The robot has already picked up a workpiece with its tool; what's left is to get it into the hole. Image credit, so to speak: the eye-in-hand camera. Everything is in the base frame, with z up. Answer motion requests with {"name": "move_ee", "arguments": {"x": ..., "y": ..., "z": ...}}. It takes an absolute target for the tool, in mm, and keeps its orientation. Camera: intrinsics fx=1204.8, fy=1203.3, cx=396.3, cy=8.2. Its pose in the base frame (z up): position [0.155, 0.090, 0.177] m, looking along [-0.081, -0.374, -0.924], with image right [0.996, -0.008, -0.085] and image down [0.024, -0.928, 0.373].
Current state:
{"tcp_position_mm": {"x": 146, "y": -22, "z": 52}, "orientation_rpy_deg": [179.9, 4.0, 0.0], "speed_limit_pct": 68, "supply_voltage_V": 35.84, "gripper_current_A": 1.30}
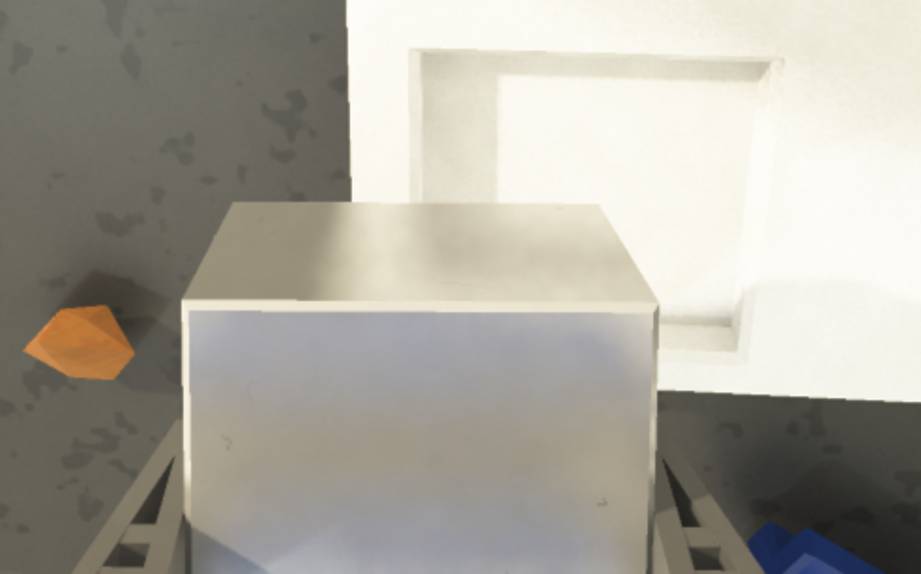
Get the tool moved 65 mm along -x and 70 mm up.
{"name": "move_ee", "arguments": {"x": 81, "y": -22, "z": 122}}
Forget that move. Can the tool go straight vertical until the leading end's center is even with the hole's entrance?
{"name": "move_ee", "arguments": {"x": 146, "y": -22, "z": 20}}
